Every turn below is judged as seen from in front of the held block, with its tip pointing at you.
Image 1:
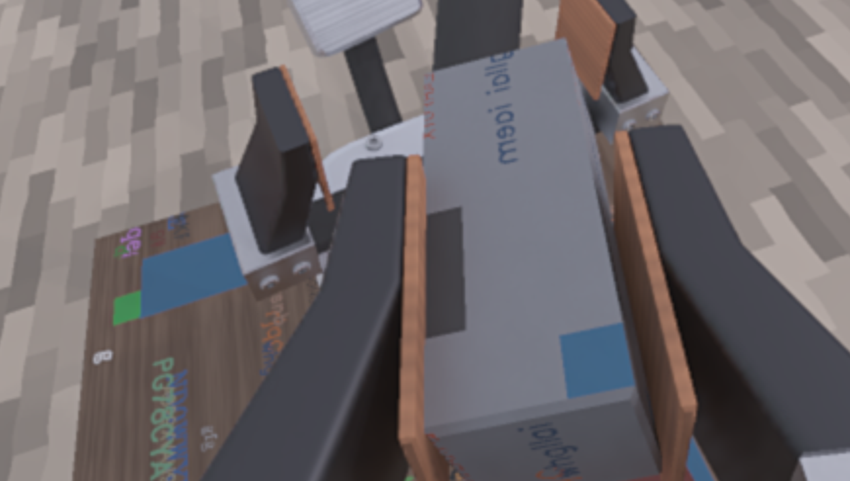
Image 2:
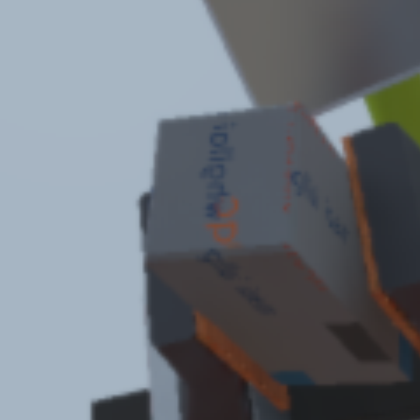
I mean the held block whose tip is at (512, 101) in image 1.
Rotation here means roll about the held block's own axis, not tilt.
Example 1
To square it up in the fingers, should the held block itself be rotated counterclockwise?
Yes
